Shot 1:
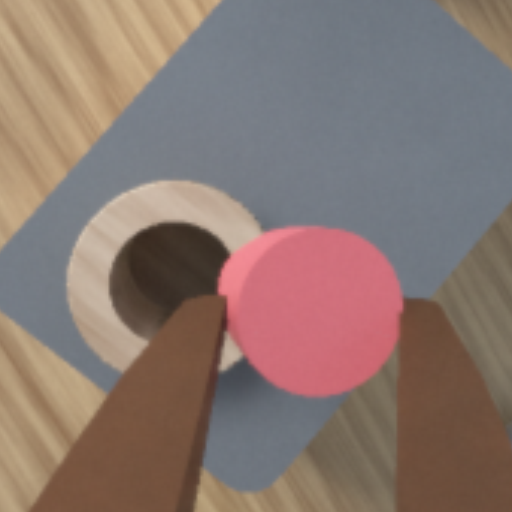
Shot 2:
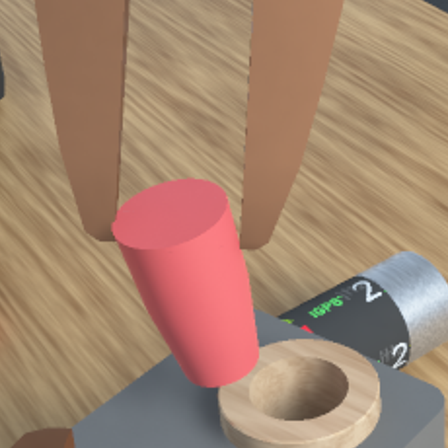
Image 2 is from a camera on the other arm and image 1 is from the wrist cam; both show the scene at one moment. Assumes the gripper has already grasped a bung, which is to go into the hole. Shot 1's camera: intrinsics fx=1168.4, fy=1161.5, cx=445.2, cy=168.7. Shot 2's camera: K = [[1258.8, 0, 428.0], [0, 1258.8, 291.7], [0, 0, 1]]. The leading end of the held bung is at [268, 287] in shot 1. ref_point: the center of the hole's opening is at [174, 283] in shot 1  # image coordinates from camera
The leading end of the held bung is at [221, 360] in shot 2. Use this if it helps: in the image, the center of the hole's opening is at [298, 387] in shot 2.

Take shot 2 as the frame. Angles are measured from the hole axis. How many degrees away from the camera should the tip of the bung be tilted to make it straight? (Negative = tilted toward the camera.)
-2°
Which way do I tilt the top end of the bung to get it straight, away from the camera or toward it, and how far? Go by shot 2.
Away from the camera, 2 degrees
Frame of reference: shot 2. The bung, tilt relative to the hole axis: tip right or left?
right
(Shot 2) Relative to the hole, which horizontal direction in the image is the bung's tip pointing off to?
Right
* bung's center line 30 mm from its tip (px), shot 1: [306, 305]
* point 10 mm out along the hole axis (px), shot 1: [171, 291]
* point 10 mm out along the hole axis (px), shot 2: [295, 352]
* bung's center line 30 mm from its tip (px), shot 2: [183, 251]
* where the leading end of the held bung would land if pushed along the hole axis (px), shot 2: [226, 394]
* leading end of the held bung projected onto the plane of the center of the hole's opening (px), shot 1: [266, 280]
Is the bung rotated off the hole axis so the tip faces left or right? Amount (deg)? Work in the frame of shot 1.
left, 9°
